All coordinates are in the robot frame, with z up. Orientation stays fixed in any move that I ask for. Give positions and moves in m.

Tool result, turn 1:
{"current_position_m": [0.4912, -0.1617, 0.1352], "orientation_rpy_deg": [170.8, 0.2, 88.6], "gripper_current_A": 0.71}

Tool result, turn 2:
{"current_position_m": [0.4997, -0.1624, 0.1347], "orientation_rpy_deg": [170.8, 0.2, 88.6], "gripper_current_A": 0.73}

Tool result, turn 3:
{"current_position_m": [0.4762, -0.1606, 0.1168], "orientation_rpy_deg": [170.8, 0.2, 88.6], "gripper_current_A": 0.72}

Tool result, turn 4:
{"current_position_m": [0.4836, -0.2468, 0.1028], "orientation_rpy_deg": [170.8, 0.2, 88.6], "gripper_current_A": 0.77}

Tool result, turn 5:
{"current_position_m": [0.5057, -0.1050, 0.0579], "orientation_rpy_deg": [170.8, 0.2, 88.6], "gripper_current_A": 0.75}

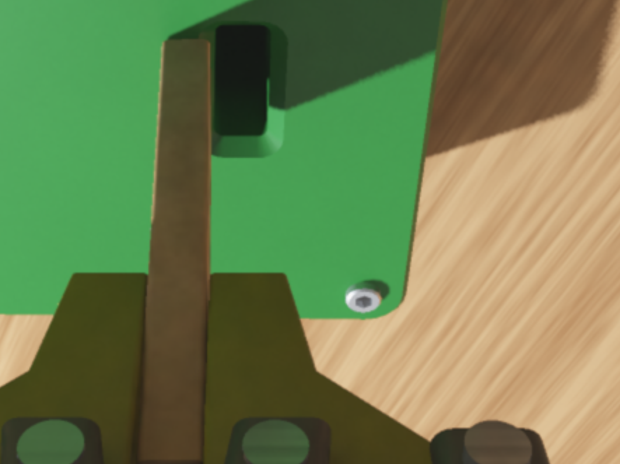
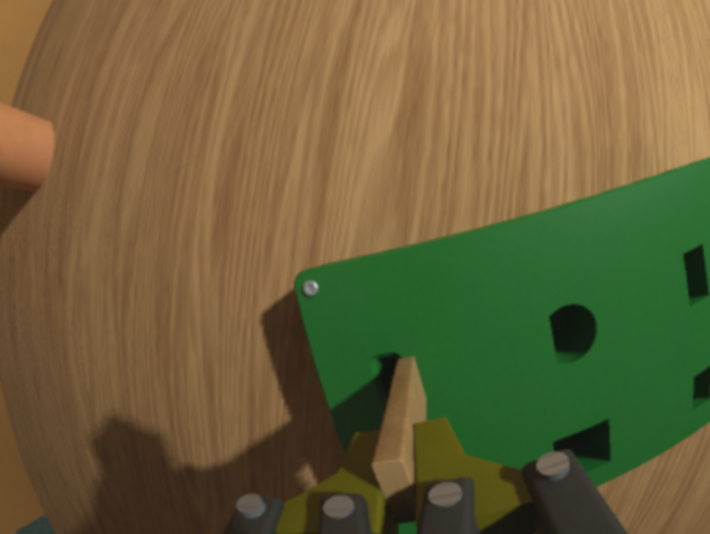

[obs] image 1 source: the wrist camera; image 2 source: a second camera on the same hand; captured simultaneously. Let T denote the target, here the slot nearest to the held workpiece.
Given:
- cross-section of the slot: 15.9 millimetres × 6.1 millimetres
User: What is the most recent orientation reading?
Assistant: [170.8, 0.2, 88.6]
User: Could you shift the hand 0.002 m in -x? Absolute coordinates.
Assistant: [0.5037, -0.1050, 0.0579]
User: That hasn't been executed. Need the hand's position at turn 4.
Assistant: [0.4836, -0.2468, 0.1028]
